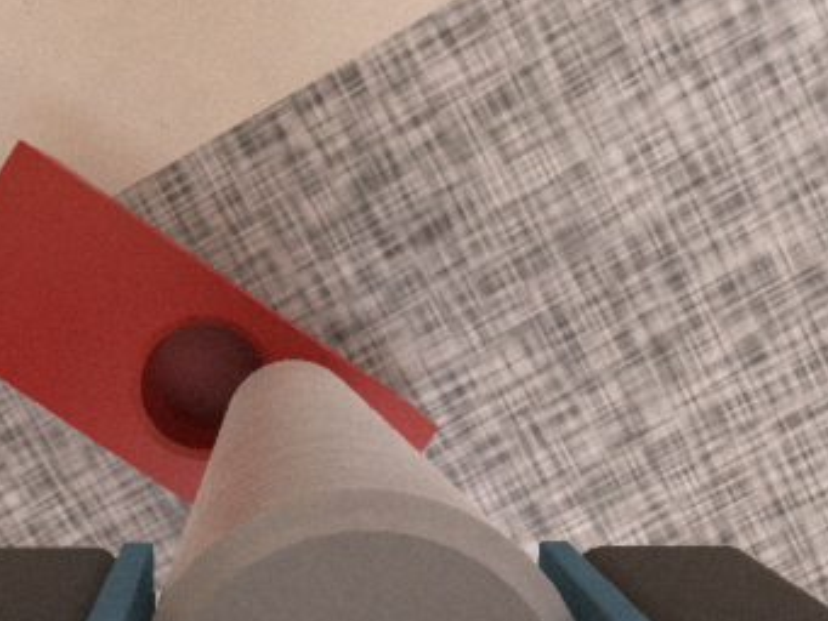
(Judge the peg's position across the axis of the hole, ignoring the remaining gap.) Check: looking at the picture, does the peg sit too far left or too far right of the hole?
Too far right
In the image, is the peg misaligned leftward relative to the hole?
No
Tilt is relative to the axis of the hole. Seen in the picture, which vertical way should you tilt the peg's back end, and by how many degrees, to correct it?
Down, 2°
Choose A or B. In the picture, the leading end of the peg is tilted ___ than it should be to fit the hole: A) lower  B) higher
A
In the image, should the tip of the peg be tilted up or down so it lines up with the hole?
up
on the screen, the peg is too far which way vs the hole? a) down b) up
a
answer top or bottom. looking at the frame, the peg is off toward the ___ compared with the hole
bottom
